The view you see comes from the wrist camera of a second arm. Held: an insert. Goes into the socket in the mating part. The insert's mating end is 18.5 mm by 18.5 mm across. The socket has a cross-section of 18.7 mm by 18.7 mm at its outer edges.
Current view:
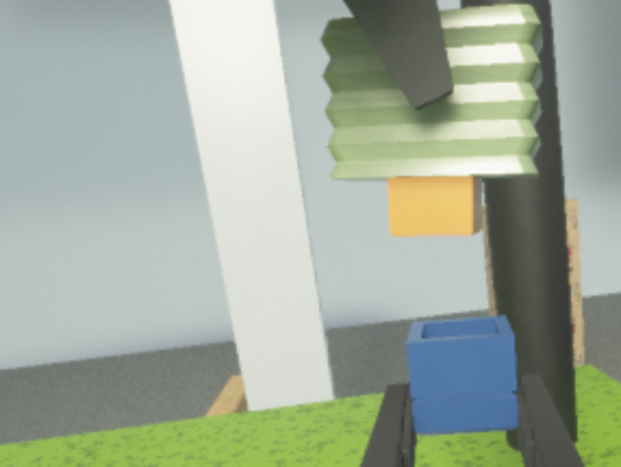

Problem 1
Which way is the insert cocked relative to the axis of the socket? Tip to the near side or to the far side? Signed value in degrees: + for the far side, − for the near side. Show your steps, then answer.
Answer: If it were straight, the insert would be seen about 87° from end-on
It's seen about 88° from end-on
Its tail end leans 88 - 87 = 1° to the far side, so its tip points to the near side
=> -1
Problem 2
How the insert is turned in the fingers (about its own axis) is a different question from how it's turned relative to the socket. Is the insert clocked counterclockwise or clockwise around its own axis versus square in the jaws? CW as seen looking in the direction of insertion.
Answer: clockwise
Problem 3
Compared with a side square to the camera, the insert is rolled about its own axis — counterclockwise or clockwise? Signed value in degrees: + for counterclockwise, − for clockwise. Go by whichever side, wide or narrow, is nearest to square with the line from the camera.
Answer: -10
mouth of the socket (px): [459, 328]
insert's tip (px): [438, 234]
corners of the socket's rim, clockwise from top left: [423, 323], [494, 318], [499, 333], [420, 338]
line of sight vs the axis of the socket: 78°
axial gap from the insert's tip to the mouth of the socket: 23.7 mm
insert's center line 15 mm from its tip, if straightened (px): [433, 166]
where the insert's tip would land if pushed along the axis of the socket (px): [445, 333]
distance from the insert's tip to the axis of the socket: 6.4 mm
